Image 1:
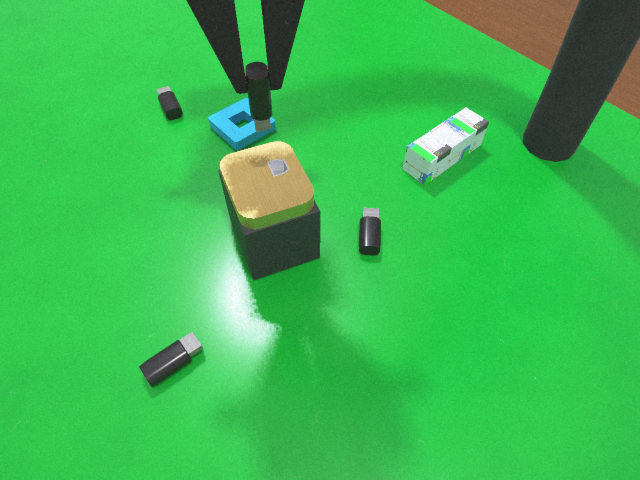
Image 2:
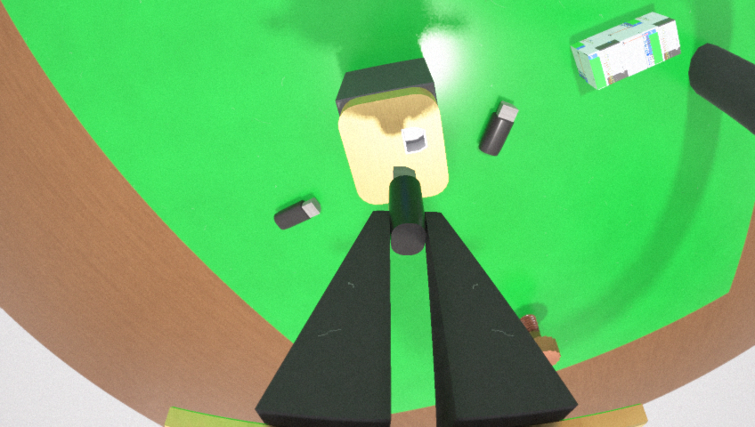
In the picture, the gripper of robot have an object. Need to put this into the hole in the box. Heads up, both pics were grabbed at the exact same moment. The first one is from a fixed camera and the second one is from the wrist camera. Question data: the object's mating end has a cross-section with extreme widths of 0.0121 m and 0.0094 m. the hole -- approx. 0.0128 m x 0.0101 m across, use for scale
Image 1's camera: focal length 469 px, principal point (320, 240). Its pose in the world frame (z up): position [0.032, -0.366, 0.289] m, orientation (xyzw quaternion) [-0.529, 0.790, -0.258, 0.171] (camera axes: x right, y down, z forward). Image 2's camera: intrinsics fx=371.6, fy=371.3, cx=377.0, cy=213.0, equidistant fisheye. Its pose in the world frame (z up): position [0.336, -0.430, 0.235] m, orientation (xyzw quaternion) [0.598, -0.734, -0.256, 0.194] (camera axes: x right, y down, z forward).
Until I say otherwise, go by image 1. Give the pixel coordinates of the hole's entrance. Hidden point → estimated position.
(278, 166)
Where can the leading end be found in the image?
(262, 124)
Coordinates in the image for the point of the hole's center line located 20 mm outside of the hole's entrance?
(276, 144)
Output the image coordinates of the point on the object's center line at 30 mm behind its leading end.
(258, 82)
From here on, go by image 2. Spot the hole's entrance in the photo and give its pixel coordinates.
(414, 140)
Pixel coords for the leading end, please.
(403, 178)
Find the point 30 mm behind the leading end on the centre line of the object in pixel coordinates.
(407, 225)
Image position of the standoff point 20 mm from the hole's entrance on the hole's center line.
(417, 158)
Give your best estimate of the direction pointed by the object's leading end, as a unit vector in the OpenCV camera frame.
[0.01, -0.64, 0.77]
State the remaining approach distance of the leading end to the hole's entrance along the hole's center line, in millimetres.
37.3 mm
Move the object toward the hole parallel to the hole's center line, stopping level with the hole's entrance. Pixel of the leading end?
(400, 139)
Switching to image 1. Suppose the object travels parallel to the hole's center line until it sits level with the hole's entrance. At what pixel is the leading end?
(267, 168)
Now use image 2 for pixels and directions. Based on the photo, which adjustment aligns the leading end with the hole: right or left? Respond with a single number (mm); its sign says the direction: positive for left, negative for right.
-7.1
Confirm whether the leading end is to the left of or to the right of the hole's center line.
left
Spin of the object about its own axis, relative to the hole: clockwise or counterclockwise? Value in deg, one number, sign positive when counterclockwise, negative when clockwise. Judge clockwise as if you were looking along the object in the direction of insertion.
-13
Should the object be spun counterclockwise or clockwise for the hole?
Counterclockwise
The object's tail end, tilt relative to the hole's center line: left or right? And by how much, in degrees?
0°
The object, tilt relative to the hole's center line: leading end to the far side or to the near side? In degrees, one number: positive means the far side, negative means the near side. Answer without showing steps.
-2
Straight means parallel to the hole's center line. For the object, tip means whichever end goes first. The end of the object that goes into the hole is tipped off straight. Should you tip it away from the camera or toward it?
away
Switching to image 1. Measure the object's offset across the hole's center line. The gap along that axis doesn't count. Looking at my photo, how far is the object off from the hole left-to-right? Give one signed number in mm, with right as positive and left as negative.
-7.2 mm
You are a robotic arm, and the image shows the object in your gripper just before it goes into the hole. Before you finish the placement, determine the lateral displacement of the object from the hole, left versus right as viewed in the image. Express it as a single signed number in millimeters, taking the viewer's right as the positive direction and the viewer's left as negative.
-7.2 mm
